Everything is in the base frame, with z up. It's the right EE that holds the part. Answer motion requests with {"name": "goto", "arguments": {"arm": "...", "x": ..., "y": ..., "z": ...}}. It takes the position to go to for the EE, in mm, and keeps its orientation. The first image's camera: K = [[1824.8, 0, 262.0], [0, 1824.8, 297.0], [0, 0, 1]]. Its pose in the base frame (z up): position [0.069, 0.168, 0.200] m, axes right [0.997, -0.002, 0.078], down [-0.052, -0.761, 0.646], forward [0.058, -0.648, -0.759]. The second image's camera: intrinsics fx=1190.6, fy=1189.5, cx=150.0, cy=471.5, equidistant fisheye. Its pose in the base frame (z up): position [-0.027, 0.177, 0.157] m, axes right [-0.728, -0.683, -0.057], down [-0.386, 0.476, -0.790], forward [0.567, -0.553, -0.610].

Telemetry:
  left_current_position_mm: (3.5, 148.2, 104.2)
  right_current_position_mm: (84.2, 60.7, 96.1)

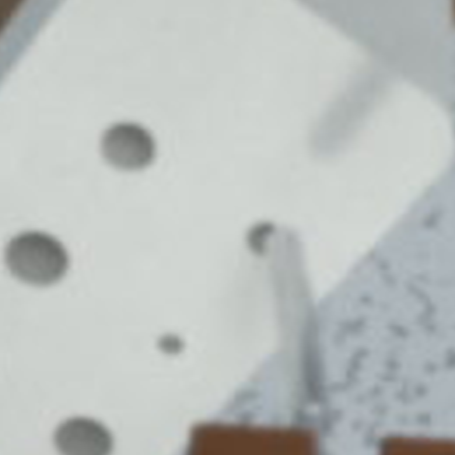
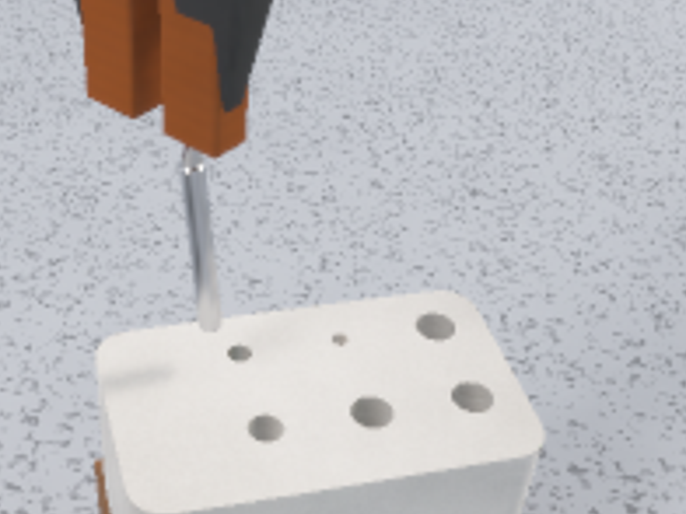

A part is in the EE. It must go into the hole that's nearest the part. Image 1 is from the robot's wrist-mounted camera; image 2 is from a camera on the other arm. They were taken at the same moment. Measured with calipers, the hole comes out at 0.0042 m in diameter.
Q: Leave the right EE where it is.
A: {"name": "goto", "arguments": {"arm": "right", "x": 84.2, "y": 60.7, "z": 96.1}}

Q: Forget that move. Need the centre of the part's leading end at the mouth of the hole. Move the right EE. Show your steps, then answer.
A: Now at (84.2, 60.7, 96.1)
Move by (-1.3, -5.4, -7.2)
x: 84.2 - 1.3 = 82.9
y: 60.7 - 5.4 = 55.3
z: 96.1 - 7.2 = 88.9
So: {"name": "goto", "arguments": {"arm": "right", "x": 82.9, "y": 55.3, "z": 88.9}}
